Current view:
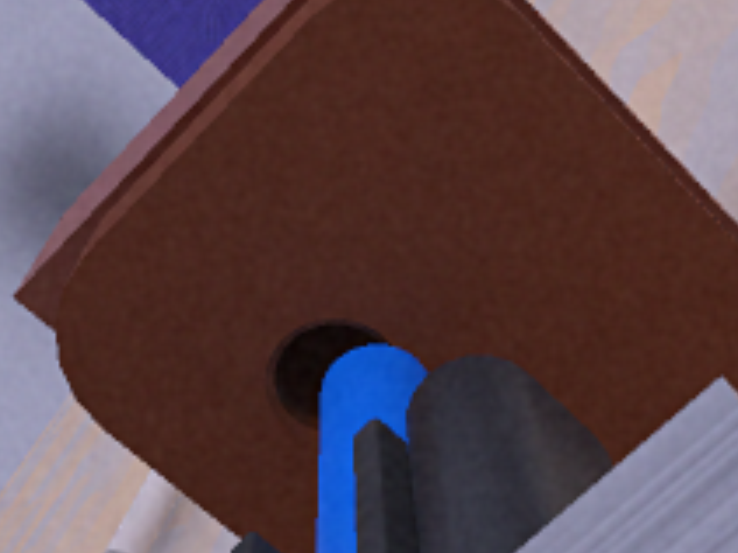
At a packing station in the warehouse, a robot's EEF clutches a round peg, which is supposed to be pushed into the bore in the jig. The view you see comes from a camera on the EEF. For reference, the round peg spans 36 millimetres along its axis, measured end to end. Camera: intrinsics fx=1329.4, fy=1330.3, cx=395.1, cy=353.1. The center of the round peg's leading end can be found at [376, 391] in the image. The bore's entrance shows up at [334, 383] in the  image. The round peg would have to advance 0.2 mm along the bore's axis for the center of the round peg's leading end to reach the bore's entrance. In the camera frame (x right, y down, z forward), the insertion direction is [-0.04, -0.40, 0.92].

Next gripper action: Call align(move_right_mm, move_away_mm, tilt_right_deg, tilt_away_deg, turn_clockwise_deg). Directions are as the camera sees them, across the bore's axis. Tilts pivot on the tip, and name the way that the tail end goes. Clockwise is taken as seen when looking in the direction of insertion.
align(-3.4, -0.8, 0, 0, 0)
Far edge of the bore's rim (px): [336, 436]
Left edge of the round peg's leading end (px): [332, 392]
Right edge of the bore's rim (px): [394, 380]
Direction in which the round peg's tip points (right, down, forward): [-0.04, -0.40, 0.91]
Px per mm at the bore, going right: 12.2
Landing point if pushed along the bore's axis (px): [376, 390]
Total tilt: 0.5 deg
